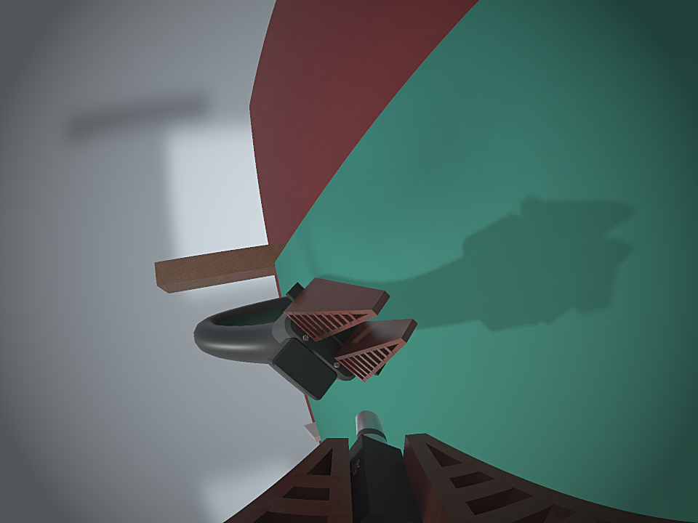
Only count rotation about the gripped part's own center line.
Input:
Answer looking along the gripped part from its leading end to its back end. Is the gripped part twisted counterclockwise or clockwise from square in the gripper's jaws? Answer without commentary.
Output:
counterclockwise
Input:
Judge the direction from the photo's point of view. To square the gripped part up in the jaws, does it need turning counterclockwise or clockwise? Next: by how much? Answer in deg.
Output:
counterclockwise, 29.7°
